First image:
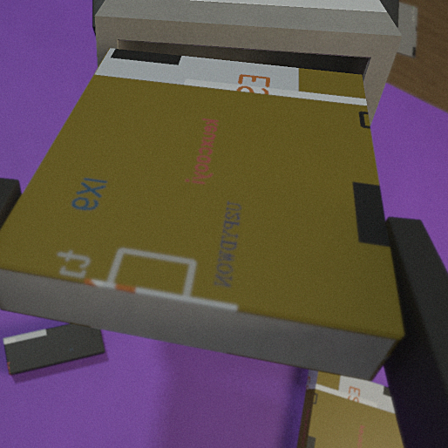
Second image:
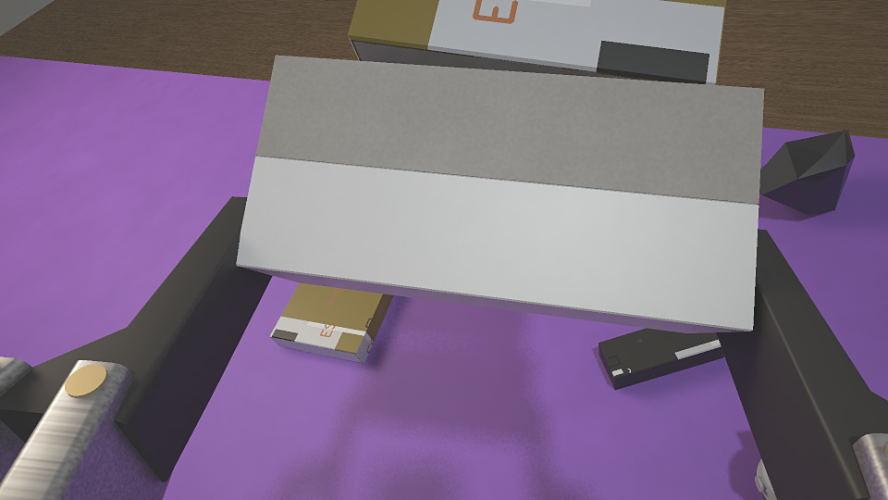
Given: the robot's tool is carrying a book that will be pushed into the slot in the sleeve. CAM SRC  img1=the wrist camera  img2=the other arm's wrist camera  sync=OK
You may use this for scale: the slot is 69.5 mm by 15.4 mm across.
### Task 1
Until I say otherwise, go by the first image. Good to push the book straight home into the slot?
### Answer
No. Swing the book's back end 5° right and 4° closer to the camera, pivoting on its leading end. Move the book 2.4 mm right. Then push it straight in.
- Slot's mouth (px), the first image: (236, 76)
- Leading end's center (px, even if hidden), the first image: (228, 83)
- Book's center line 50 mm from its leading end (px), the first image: (203, 199)
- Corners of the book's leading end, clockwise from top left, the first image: (110, 49), (360, 75), (345, 118), (113, 91)
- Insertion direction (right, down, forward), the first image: [0.14, -0.66, 0.74]
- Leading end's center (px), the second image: (520, 81)
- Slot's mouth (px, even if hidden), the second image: (504, 107)
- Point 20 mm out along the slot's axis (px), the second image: (516, 13)
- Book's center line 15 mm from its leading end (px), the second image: (533, 15)
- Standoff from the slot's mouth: 5.6 mm
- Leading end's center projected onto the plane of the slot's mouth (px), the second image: (517, 108)
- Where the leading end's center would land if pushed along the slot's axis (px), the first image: (228, 75)
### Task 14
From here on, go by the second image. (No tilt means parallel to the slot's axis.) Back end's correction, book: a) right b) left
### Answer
b
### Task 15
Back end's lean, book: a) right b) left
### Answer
a
